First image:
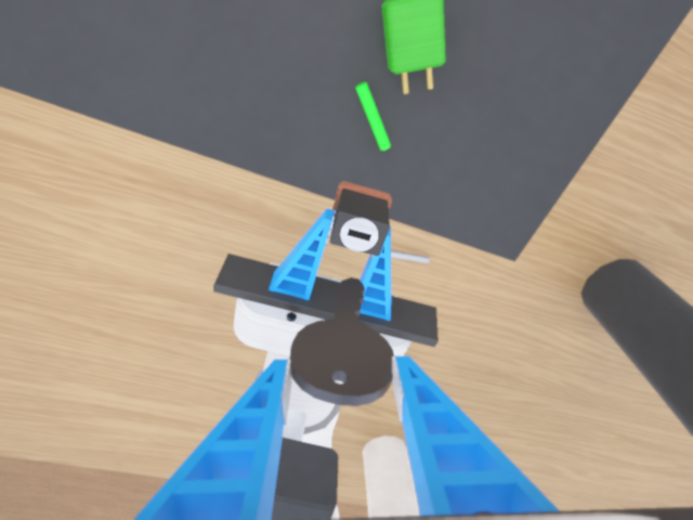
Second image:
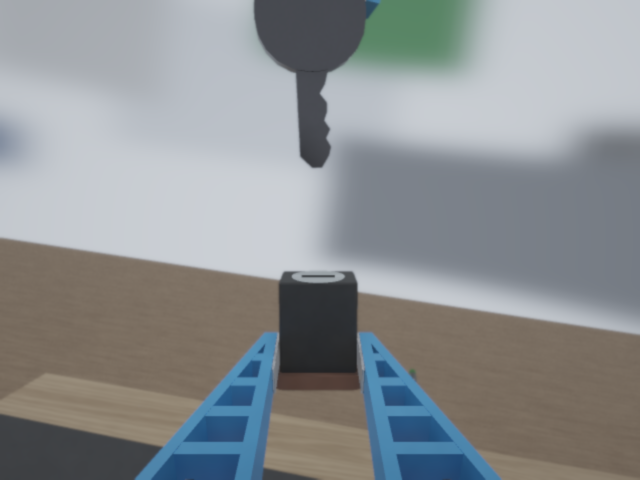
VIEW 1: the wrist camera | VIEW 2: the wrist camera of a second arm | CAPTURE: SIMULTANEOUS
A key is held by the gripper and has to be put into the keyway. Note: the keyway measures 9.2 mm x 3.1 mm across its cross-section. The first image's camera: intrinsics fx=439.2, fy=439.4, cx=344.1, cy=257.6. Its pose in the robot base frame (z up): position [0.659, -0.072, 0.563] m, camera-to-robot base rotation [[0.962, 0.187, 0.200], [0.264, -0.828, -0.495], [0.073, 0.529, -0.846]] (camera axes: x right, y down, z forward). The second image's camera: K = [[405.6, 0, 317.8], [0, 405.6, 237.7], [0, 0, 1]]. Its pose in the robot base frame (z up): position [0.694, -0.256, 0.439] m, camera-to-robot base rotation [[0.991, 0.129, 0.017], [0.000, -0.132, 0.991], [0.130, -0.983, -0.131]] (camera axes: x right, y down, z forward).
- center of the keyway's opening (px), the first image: (359, 235)
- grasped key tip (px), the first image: (354, 281)
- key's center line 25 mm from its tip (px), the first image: (346, 328)
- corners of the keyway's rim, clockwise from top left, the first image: (349, 228), (371, 234), (369, 241), (346, 235)
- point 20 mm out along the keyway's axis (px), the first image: (357, 261)
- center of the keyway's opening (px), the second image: (318, 276)
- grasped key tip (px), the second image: (316, 168)
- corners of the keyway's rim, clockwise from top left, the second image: (301, 275), (334, 275), (335, 277), (301, 277)
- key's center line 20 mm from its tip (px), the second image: (313, 87)
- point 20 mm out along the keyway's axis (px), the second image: (318, 203)
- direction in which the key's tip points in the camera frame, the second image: [0.05, 0.99, 0.14]
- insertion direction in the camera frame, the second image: [0.00, 0.99, 0.14]
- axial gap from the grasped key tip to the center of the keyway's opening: 29.2 mm
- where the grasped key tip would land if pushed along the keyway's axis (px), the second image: (316, 278)
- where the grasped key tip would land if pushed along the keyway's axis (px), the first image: (356, 239)

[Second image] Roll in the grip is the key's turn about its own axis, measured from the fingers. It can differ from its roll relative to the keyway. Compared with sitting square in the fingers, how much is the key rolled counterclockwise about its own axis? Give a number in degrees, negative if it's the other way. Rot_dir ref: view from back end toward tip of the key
-10

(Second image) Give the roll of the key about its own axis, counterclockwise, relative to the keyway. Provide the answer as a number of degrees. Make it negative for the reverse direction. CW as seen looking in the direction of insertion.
7

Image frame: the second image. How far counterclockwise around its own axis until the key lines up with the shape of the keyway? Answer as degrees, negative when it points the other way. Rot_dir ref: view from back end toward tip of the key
-7

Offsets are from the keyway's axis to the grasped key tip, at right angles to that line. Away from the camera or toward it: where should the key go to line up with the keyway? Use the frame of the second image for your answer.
Away from it

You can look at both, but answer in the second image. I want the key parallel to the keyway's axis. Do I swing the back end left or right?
right

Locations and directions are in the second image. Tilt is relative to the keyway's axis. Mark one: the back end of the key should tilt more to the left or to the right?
right
